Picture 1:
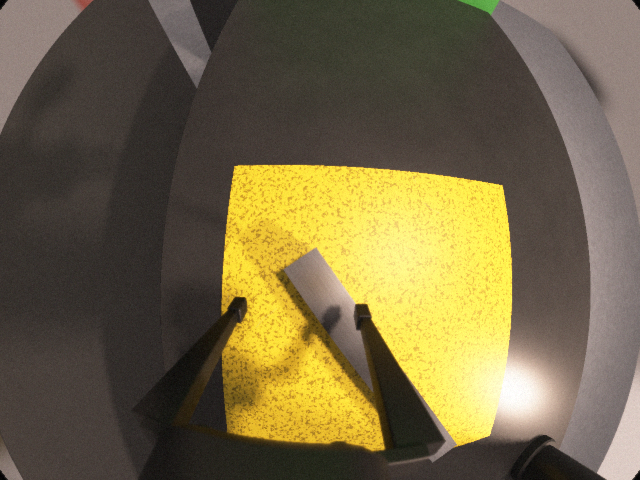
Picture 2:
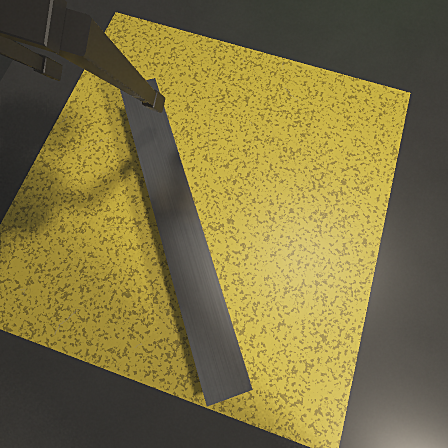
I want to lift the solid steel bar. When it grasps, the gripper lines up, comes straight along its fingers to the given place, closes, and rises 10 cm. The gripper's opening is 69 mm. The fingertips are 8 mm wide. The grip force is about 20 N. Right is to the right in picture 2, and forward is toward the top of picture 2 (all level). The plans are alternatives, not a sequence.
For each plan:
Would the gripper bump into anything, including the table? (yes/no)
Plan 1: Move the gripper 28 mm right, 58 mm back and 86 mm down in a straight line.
yes
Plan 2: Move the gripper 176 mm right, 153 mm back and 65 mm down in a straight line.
yes
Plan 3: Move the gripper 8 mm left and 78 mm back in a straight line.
no
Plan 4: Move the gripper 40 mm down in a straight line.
yes
